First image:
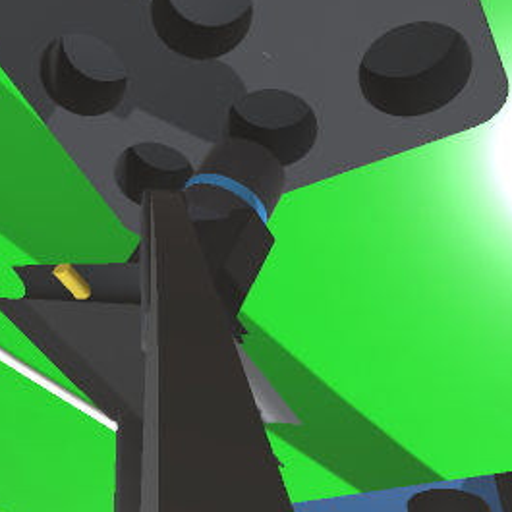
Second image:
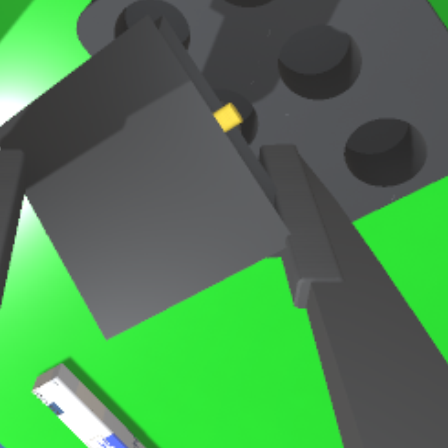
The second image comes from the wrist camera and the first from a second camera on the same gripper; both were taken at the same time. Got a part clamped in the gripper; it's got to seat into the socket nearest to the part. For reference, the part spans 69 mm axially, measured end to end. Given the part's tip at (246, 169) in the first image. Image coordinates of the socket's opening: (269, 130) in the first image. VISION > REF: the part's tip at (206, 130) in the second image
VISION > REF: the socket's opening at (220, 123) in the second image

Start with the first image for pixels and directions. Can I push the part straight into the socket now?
Not yet. Tilt the part's rear end 18° to the right and 12° nearer to the camera, pivoting on its tip. Move the part 5 mm to the right and 4 mm nearer to the camera. Then guide it straight in.

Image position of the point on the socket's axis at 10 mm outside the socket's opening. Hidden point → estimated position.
(267, 149)

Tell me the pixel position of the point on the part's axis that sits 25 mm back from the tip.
(208, 233)

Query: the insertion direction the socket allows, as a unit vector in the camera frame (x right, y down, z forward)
[0.23, -0.62, 0.75]

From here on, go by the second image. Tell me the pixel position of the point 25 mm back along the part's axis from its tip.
(184, 144)

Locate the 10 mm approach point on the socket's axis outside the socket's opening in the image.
(219, 136)

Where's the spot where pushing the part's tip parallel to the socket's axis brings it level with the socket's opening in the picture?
(208, 110)

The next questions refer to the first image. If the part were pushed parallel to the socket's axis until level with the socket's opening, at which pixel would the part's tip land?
(250, 139)
